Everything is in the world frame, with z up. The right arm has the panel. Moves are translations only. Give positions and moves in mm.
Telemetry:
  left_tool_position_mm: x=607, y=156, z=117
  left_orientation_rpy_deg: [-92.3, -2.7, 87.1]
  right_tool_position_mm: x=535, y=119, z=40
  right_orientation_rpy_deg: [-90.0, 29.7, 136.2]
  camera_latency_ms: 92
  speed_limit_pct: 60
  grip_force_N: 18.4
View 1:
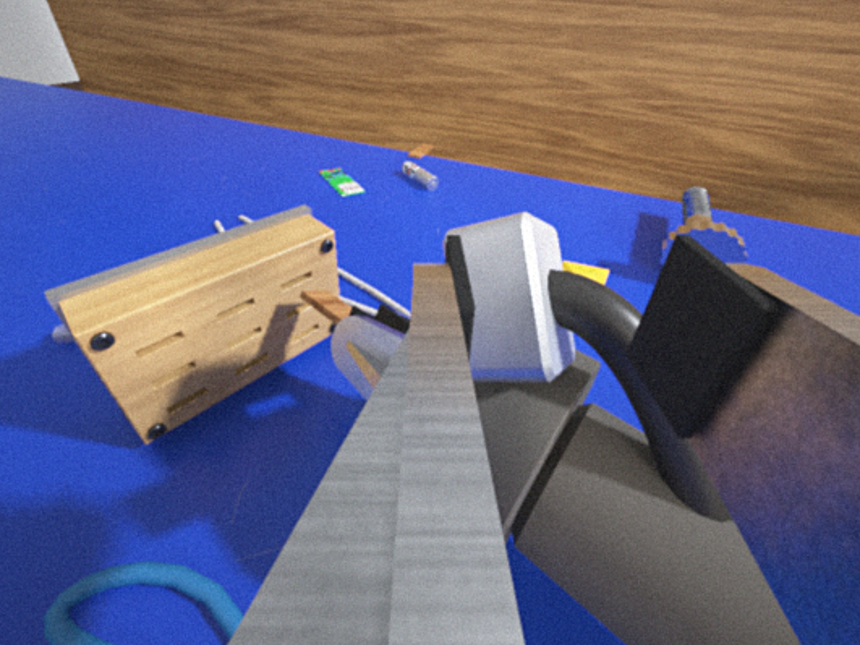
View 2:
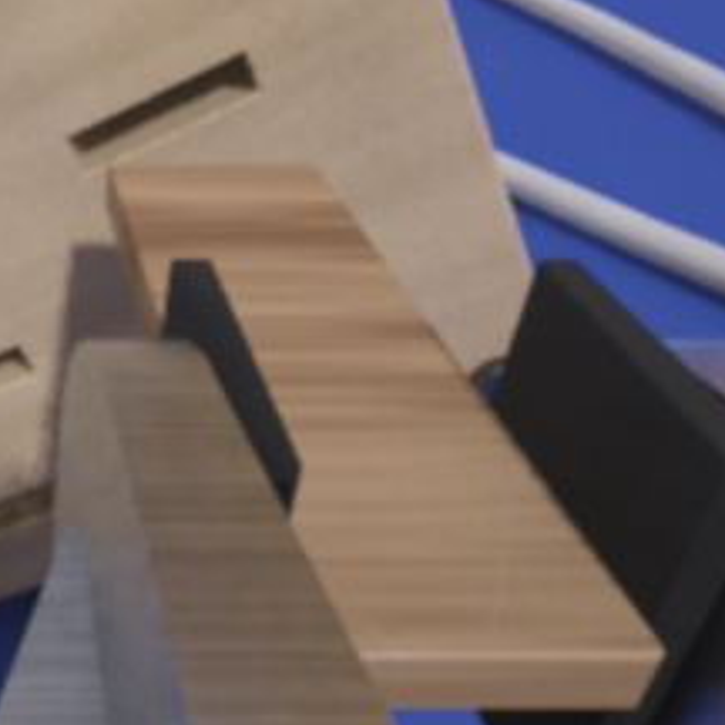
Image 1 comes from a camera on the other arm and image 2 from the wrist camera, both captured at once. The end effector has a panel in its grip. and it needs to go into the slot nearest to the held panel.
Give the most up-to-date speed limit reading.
60%
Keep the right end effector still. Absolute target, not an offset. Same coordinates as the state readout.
x=535, y=119, z=40
